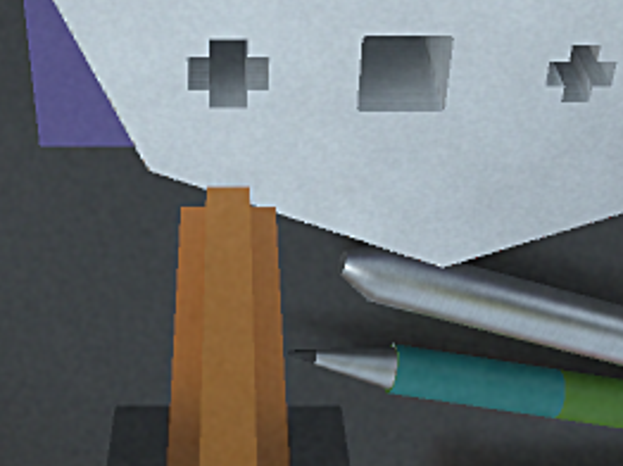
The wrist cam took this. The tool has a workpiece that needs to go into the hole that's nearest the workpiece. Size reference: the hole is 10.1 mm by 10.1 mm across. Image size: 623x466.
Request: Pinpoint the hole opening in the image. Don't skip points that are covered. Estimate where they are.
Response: [228, 74]
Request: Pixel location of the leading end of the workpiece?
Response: [228, 224]
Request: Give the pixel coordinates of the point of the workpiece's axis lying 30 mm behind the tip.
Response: [228, 450]
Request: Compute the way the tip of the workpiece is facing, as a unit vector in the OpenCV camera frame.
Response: [0.00, -0.58, 0.82]
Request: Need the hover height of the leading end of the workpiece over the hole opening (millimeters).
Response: 29.8 mm
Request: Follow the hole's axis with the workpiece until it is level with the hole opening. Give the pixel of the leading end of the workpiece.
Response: [228, 74]
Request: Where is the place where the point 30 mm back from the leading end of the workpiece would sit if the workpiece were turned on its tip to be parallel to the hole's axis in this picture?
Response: [228, 450]
